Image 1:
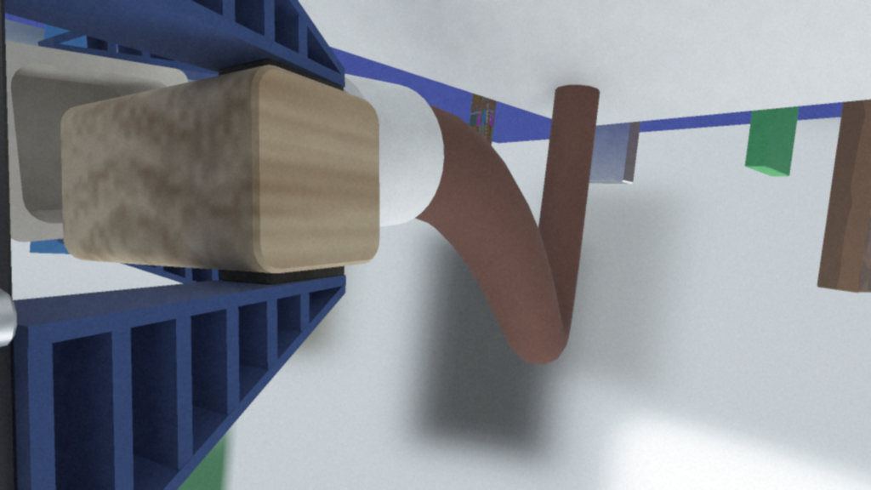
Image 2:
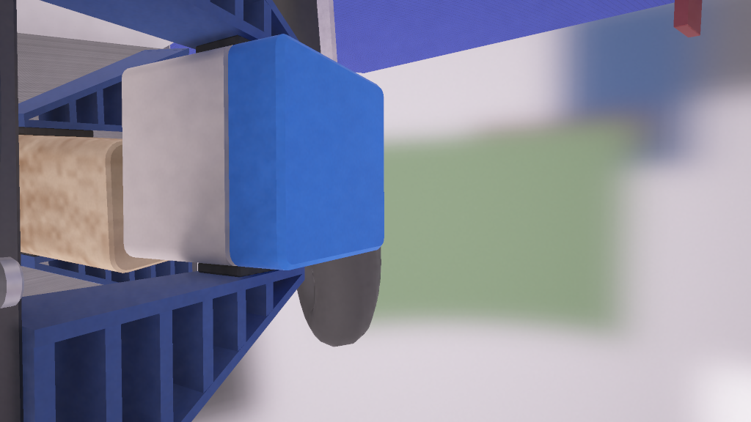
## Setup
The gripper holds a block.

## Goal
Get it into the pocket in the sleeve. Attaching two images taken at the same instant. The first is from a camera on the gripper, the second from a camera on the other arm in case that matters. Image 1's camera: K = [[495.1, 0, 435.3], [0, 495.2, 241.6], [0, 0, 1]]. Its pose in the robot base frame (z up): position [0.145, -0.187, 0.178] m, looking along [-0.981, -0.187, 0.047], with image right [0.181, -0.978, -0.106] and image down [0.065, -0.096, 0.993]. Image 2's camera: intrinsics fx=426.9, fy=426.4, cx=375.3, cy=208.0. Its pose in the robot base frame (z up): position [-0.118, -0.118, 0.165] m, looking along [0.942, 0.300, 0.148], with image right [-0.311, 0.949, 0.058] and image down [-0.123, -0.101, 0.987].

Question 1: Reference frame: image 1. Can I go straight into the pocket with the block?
Not yet. Tilt the block's back end 6° toward the bottom of the picture and 5° nearer to the camera, pivoting on its tip. Roll it 6° anticlockwise, as seen from its back end. Move the block 9 mm toward the top of the picture and 2 mm nearer to the camera. Then guide it straight in.
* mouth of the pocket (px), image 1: (107, 147)
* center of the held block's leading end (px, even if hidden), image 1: (140, 187)
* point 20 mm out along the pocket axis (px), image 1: (147, 149)
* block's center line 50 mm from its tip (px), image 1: (292, 178)
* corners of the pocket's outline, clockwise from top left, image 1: (7, 58), (175, 82), (182, 213), (25, 225)
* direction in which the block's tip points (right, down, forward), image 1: [-0.88, -0.02, 0.48]
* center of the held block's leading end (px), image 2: (166, 203)
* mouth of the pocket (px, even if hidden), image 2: (201, 168)
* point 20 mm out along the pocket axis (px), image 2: (152, 171)
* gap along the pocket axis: 13 mm
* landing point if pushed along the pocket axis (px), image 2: (198, 203)
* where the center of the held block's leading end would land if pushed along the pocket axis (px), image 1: (115, 184)
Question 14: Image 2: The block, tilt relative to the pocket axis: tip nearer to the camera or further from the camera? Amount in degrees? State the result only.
further, 6°
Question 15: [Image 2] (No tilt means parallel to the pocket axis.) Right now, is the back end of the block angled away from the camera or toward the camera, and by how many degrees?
Toward the camera, 6 degrees
